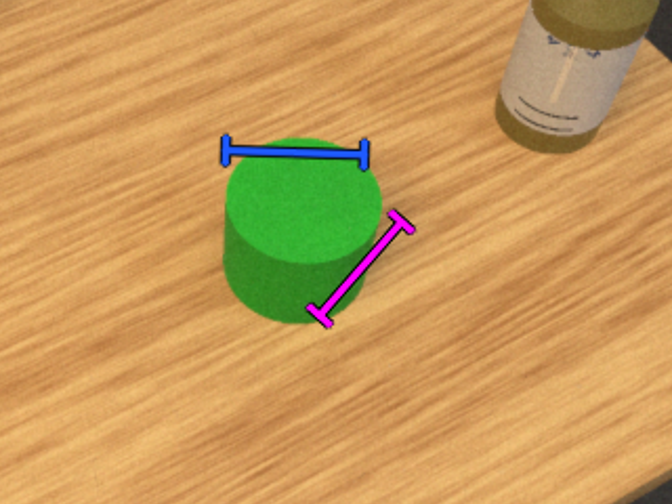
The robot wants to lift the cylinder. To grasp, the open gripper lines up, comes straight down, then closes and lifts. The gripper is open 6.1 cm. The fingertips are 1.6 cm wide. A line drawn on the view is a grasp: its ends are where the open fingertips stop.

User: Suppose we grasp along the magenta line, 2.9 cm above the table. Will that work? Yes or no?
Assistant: No
